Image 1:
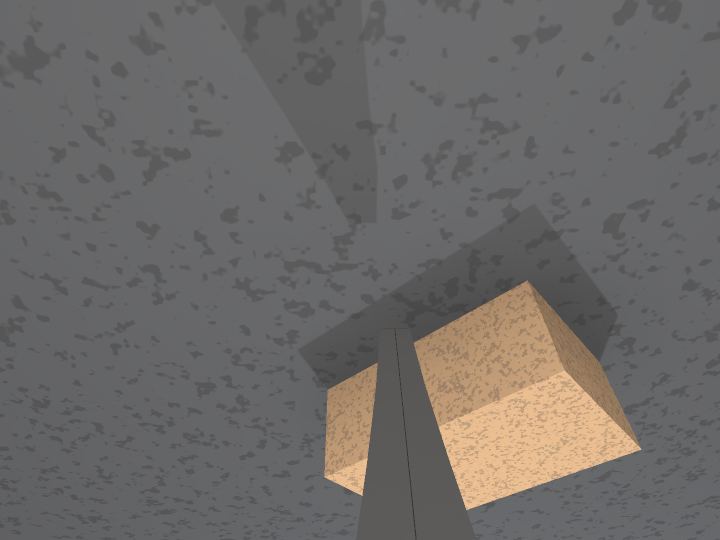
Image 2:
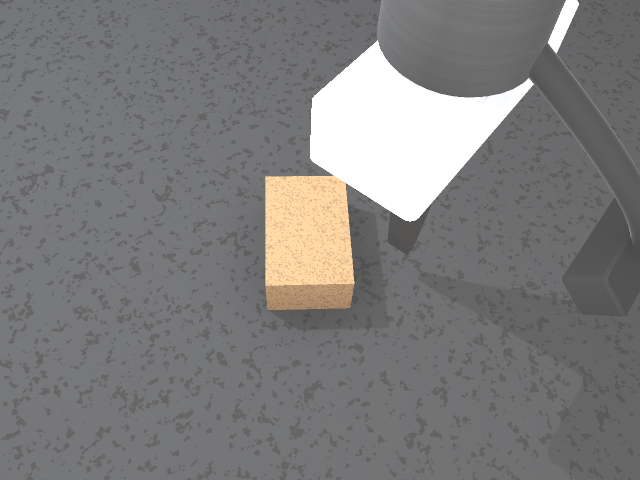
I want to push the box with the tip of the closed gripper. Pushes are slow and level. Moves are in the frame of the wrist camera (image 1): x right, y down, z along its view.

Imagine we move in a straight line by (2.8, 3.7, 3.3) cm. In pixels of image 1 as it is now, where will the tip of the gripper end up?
(469, 440)

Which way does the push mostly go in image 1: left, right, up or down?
down

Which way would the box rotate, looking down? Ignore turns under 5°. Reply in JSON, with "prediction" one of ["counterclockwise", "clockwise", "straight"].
{"prediction": "straight"}

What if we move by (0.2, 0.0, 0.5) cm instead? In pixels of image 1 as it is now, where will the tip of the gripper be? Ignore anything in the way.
(399, 341)

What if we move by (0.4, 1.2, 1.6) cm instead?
(402, 377)
